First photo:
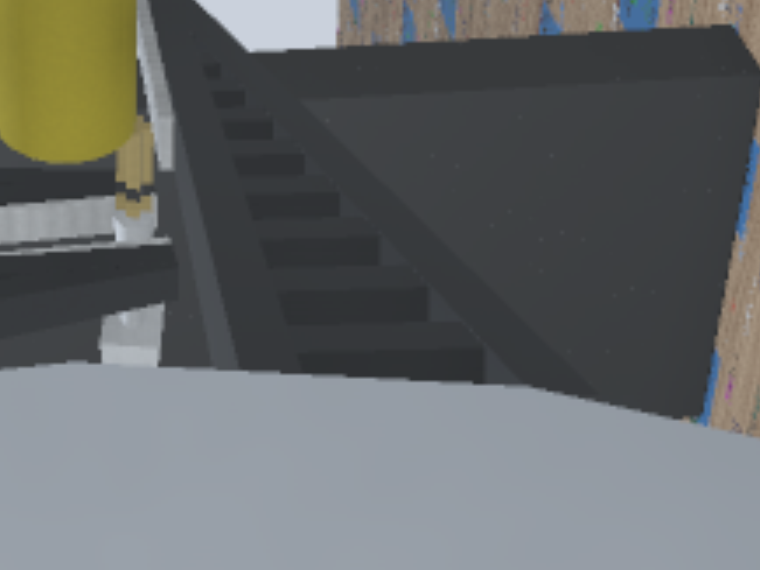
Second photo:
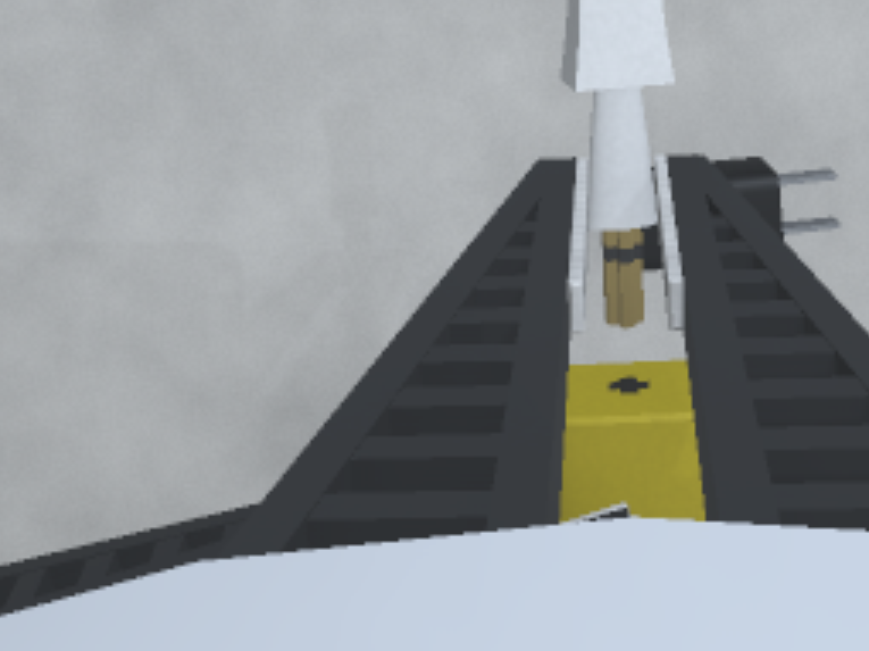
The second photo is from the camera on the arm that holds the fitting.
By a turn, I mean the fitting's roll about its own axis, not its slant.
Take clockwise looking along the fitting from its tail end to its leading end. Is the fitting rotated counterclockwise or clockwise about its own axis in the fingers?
counterclockwise
